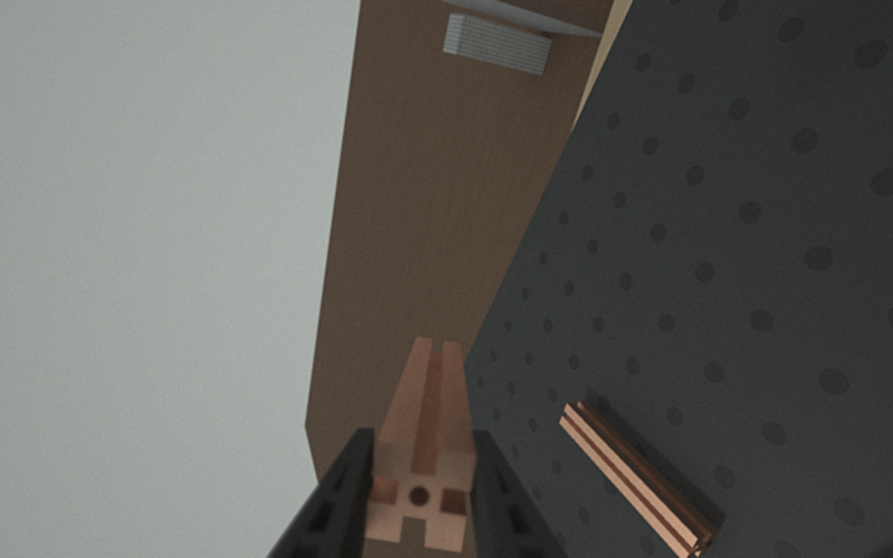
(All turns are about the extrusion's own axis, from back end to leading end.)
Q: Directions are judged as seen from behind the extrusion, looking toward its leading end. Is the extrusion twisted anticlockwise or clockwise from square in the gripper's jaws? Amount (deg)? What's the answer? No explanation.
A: 7° clockwise
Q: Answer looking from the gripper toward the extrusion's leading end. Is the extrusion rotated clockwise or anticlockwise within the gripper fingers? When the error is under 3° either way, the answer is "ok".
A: clockwise
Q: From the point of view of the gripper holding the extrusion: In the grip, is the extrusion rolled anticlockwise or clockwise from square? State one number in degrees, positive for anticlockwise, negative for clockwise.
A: -7
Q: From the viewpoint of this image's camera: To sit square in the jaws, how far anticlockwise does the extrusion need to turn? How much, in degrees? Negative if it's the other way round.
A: 7
